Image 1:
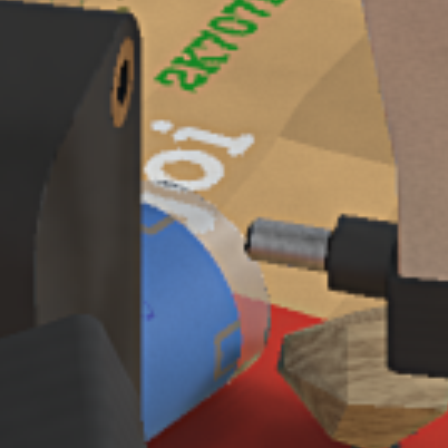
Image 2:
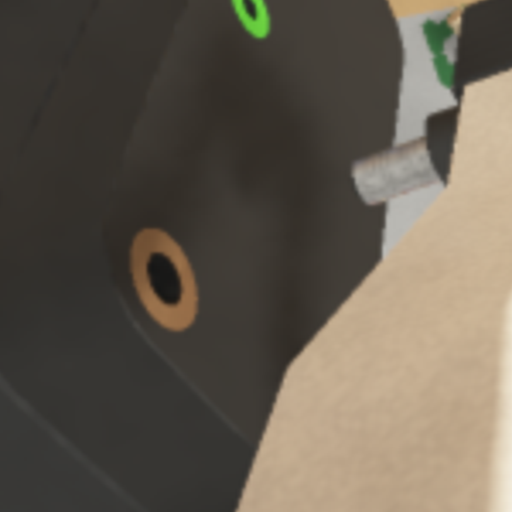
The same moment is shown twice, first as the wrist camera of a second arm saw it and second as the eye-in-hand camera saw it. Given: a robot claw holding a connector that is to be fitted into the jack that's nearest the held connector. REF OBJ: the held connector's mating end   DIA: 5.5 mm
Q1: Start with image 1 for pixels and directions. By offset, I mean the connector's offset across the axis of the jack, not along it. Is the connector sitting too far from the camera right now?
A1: Yes
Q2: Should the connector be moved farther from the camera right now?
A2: No
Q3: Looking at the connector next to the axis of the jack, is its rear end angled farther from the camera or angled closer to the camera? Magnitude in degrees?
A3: closer, 2 degrees
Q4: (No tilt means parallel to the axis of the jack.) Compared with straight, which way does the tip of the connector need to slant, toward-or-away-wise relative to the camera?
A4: Toward the camera
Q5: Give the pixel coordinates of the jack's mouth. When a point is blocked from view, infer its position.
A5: [122, 82]
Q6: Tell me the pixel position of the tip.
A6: [248, 237]
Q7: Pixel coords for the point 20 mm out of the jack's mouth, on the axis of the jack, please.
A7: [279, 101]
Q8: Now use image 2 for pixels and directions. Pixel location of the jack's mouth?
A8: [164, 279]
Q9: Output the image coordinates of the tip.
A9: [358, 184]
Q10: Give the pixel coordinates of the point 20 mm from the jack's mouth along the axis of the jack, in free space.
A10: [318, 221]
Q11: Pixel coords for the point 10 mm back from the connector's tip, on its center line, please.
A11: [435, 157]
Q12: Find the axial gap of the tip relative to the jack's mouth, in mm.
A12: 18.1 mm
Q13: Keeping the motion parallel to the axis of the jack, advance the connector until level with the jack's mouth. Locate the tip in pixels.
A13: [230, 233]
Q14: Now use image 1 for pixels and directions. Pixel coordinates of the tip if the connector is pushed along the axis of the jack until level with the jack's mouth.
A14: [107, 218]
